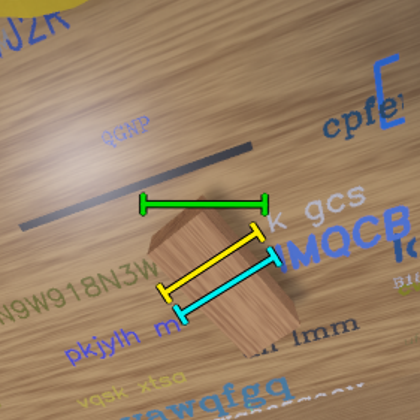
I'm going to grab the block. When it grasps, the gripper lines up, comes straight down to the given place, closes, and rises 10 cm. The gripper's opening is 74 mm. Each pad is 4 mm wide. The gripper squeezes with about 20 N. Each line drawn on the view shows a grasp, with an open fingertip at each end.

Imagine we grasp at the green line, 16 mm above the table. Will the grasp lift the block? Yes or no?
No
